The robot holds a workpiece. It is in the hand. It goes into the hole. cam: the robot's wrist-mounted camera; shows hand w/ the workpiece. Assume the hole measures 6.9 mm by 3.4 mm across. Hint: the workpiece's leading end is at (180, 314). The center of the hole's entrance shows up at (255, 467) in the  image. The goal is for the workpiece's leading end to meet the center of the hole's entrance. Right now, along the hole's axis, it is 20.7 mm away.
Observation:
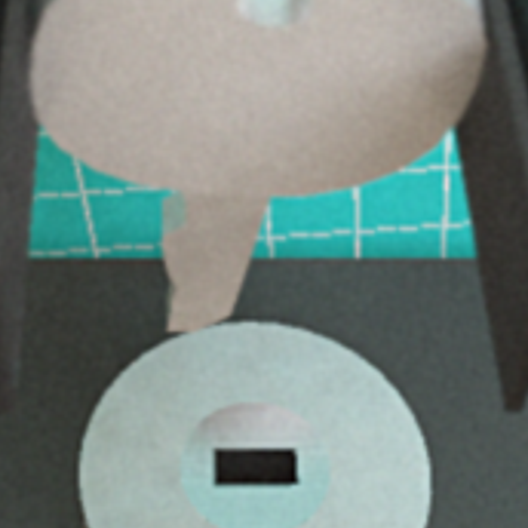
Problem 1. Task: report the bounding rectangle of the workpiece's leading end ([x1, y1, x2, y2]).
[167, 296, 193, 332]
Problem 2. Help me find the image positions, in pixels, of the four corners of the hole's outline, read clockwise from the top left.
(212, 449), (296, 448), (299, 486), (213, 486)
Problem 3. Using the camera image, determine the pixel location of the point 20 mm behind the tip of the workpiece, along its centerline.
(221, 169)
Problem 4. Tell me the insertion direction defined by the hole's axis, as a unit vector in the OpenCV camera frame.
[-0.04, 0.72, 0.69]
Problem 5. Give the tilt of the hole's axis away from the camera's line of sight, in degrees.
31
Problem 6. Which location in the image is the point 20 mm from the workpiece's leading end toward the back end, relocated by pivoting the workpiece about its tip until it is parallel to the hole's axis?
(185, 122)
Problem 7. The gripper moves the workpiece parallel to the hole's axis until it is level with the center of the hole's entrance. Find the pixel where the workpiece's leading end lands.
(176, 466)
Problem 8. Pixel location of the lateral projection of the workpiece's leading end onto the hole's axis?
(269, 315)
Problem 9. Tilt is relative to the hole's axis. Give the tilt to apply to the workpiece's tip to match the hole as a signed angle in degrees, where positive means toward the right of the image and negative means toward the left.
+7°
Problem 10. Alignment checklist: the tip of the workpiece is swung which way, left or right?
left
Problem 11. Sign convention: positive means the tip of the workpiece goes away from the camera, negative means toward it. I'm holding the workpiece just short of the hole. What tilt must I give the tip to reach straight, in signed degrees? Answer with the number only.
-10
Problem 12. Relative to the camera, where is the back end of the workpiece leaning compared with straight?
Toward the camera
